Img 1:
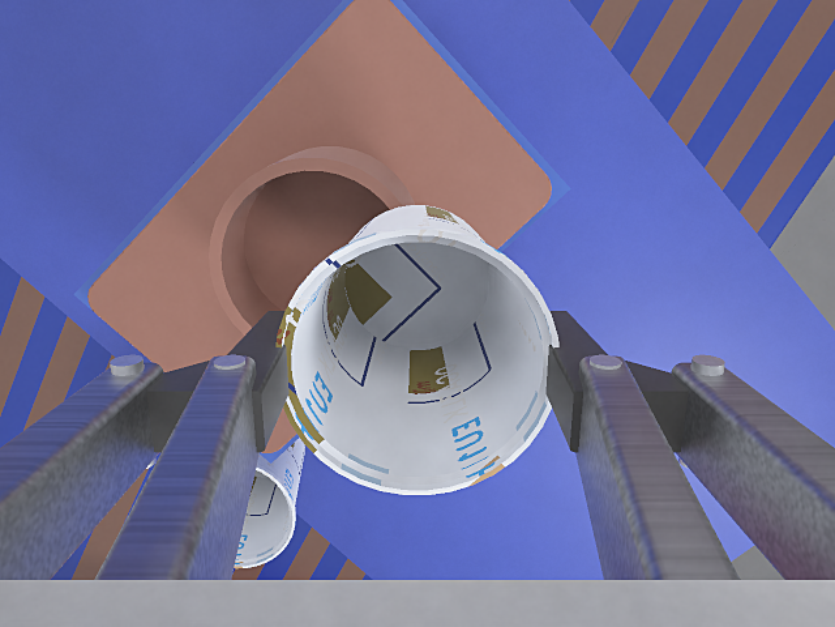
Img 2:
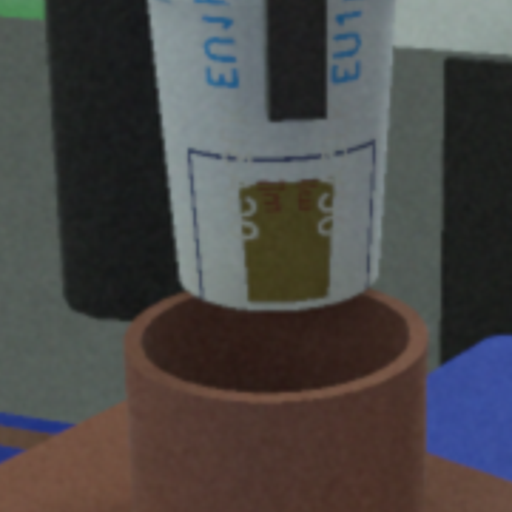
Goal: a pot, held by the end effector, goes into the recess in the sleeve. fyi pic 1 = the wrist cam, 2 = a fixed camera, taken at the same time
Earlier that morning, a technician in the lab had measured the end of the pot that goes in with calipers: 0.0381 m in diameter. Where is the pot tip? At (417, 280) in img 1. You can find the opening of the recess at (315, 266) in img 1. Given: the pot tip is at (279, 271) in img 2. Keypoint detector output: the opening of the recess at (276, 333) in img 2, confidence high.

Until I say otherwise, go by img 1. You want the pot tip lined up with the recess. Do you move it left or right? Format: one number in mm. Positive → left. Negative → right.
25.5
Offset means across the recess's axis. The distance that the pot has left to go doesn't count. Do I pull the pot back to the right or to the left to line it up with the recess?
left
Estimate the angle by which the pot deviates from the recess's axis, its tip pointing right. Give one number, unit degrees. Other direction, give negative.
0
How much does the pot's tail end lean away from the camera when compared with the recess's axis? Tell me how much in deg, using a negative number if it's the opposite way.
0
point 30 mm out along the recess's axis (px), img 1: (295, 300)
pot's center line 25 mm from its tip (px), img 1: (417, 310)
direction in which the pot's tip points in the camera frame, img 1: [0.00, -0.30, 0.95]
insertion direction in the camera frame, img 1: [0.00, -0.31, 0.95]
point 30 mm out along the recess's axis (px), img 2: (273, 172)
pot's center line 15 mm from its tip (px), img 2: (277, 198)
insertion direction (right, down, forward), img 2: [-0.01, 0.95, 0.31]
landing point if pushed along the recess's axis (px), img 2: (279, 279)
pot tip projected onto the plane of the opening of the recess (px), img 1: (417, 279)
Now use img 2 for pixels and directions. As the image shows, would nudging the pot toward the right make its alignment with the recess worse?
Yes
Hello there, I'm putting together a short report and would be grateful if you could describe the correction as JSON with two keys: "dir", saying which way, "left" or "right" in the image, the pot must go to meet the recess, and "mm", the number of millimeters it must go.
{"dir": "left", "mm": 0.8}
